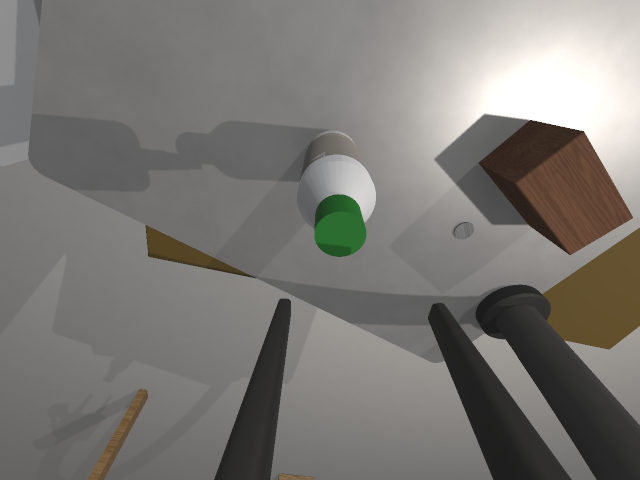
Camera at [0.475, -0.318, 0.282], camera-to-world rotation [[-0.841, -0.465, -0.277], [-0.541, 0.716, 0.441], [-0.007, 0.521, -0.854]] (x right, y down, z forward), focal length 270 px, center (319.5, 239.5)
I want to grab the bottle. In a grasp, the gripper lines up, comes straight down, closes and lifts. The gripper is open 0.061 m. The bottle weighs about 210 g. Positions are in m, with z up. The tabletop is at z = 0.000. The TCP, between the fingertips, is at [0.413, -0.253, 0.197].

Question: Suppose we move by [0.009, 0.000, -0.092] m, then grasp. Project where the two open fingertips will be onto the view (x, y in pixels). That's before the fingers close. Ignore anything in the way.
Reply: [292, 208] and [377, 211]

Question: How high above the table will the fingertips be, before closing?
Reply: 0.105 m

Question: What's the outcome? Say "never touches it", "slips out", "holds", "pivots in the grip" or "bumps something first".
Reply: holds

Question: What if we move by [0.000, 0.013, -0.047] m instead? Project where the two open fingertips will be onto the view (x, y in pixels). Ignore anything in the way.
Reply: [288, 262] and [388, 265]

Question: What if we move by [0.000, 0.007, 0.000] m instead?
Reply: [283, 316] and [419, 320]
